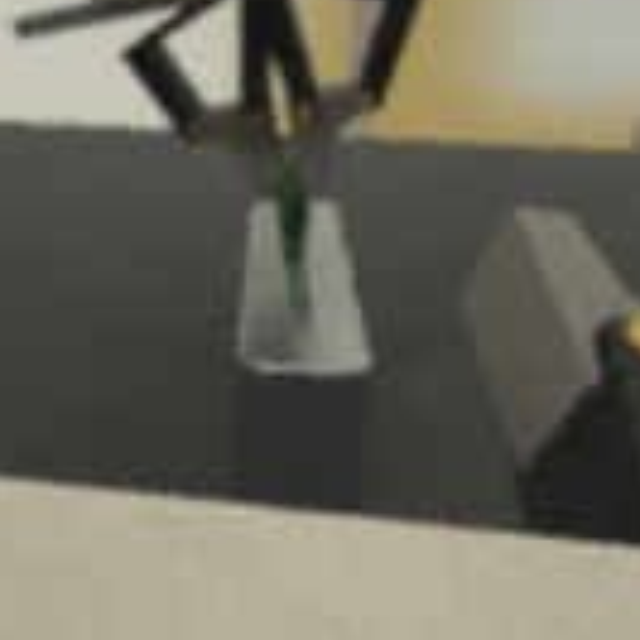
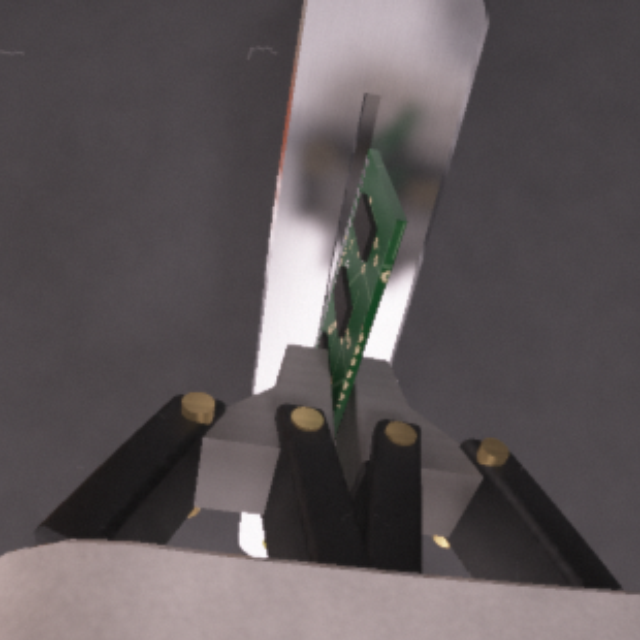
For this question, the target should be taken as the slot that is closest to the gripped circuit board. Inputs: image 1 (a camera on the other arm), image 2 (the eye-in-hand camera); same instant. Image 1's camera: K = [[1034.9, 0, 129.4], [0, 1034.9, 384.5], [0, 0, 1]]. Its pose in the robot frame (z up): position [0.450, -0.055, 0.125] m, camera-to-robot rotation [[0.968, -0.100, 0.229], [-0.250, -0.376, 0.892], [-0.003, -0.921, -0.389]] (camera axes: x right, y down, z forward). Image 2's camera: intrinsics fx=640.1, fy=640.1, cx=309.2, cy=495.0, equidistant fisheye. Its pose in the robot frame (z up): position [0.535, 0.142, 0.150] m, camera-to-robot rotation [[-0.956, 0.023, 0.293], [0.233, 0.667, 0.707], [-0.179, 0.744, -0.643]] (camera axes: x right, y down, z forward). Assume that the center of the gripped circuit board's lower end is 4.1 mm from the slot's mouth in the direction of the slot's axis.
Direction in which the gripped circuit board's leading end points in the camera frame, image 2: [-0.03, -0.74, 0.67]
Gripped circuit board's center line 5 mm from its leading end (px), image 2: (323,342)
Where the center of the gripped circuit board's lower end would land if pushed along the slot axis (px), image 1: (303,272)

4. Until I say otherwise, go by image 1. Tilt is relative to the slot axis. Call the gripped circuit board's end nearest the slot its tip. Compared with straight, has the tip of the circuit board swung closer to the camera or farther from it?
farther

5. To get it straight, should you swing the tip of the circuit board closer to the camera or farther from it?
closer

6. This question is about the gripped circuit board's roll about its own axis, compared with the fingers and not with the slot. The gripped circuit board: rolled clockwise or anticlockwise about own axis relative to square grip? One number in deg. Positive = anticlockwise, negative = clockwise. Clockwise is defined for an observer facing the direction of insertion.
0
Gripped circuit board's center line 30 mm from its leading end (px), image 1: (288,156)

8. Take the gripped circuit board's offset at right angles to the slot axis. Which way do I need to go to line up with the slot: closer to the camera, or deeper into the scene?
Closer to the camera.
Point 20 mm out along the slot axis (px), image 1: (307,211)
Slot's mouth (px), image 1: (302,281)
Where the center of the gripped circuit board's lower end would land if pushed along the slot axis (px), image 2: (325,318)
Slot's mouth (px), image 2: (334,283)

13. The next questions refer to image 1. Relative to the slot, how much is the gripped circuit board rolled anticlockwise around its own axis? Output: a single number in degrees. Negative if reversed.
-4

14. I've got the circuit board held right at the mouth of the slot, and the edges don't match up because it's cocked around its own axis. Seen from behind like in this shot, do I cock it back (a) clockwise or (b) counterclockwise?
b

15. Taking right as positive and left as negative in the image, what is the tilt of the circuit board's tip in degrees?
11°
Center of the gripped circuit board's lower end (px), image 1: (304,259)
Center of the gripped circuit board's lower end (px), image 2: (322,328)
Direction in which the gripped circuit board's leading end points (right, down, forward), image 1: [0.21, 0.89, 0.41]
